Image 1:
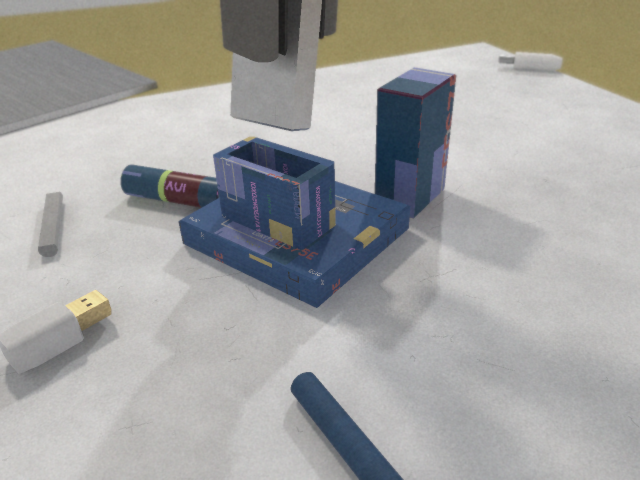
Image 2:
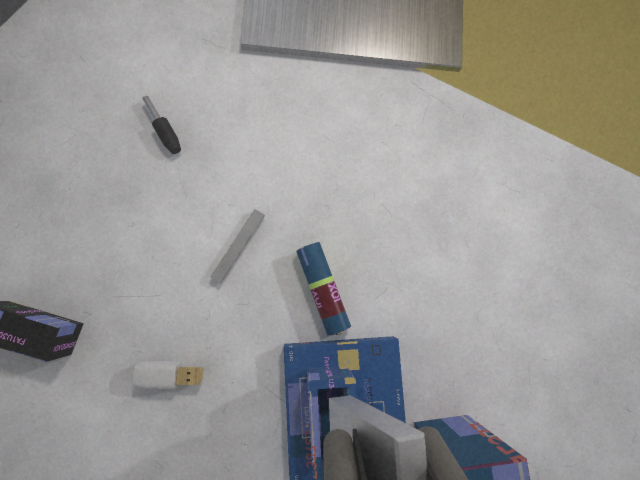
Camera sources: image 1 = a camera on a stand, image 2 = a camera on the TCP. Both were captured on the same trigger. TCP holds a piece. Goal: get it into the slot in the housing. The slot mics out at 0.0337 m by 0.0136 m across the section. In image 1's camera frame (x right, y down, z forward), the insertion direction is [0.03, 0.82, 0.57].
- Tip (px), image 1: (269, 123)
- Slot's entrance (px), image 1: (272, 158)
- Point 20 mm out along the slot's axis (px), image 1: (268, 105)
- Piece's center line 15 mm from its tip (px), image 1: (272, 80)
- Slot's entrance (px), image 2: (334, 427)
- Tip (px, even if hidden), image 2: (340, 435)
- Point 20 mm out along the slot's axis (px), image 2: (339, 447)
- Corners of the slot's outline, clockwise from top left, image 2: (317, 389), (347, 387), (352, 466), (321, 469)
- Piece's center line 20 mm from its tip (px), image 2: (361, 452)
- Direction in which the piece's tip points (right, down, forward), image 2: [-0.32, 0.20, 0.93]
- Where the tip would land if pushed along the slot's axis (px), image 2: (337, 423)
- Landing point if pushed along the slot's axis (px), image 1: (272, 156)
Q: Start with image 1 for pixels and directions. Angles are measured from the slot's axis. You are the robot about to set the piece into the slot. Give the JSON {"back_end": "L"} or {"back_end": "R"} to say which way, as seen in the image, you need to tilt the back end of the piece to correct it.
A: {"back_end": "L"}
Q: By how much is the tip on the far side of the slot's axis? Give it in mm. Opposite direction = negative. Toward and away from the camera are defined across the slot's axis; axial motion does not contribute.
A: 2.1
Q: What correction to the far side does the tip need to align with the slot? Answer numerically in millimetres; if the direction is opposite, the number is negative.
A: -2.1
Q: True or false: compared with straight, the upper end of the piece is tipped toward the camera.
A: False
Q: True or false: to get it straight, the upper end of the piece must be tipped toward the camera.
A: True
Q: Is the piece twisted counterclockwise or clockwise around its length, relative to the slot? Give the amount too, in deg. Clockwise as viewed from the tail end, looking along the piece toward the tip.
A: 1.8° clockwise
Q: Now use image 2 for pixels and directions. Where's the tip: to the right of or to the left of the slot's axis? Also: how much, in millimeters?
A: 1.7 mm right
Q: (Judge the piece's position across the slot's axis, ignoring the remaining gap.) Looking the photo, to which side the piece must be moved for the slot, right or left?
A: Left
